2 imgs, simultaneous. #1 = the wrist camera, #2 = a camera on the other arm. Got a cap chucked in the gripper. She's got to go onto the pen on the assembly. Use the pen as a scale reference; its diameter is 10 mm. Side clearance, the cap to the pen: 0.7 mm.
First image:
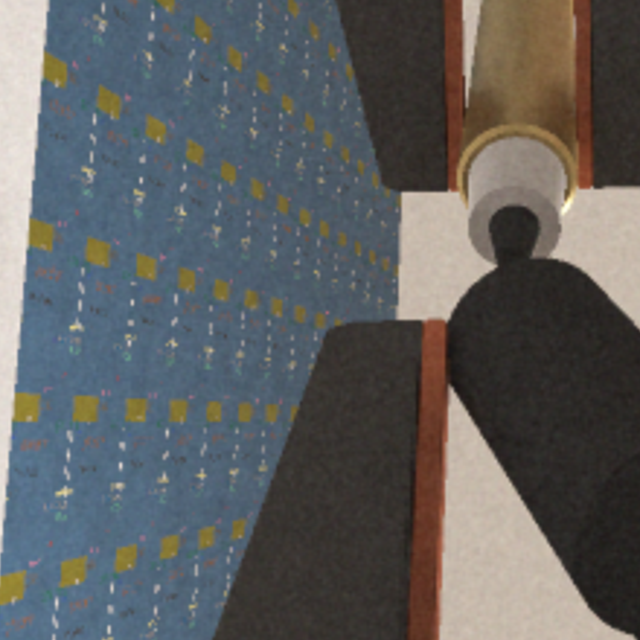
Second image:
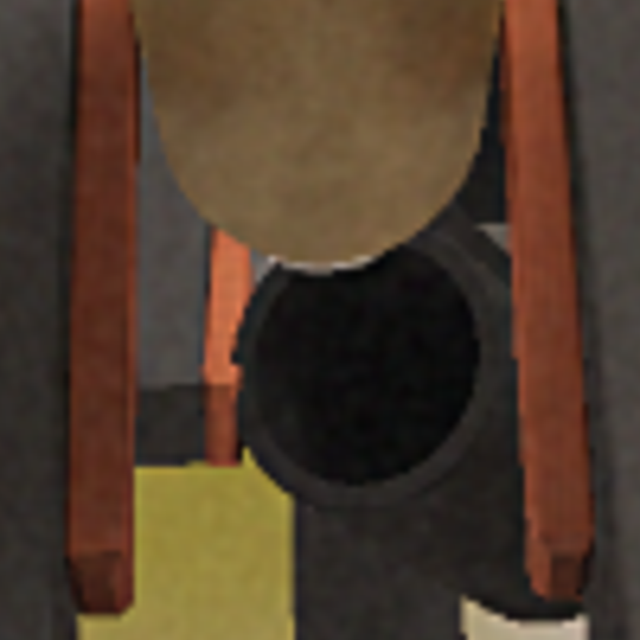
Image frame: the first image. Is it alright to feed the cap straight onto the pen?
No. Tilt the cap's tail end 19° left and 7° away from the camera, pivoting on its leading end. Shift the cap 2 mm left and 4 mm away from the camera. Then push it straight on.
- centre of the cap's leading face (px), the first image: (526, 338)
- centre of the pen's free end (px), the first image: (512, 262)
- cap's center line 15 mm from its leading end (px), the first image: (592, 422)
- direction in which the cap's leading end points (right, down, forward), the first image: [-0.38, -0.25, 0.89]
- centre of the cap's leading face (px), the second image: (364, 361)
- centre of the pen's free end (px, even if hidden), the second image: (323, 194)
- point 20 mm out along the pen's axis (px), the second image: (325, 278)
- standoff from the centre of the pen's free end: 20 mm
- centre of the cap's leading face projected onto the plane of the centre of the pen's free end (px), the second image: (367, 284)
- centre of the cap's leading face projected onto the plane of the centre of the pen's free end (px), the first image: (530, 224)
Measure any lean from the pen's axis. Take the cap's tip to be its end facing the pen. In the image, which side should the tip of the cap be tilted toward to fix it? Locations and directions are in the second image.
Right
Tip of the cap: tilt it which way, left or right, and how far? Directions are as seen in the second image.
19° to the right
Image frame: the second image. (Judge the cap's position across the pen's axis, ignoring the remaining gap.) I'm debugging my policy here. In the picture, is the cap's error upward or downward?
Downward
